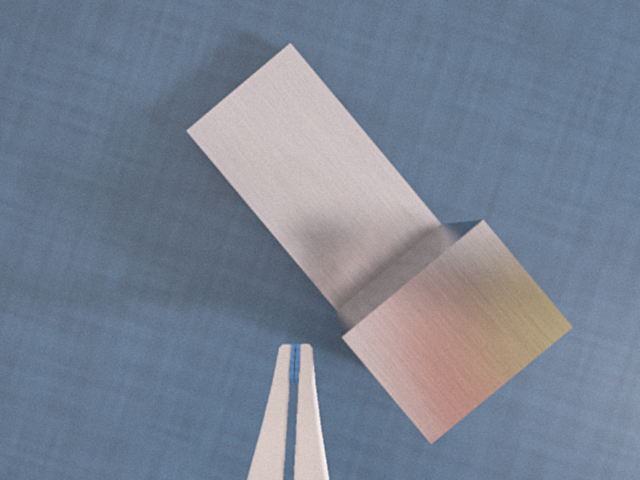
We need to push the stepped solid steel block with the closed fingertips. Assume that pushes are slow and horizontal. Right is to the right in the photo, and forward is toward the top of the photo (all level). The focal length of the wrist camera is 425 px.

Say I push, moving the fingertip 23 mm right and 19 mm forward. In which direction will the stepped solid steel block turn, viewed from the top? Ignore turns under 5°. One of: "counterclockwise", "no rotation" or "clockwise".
no rotation

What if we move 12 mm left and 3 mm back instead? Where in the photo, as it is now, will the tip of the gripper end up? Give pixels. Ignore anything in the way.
(264, 356)
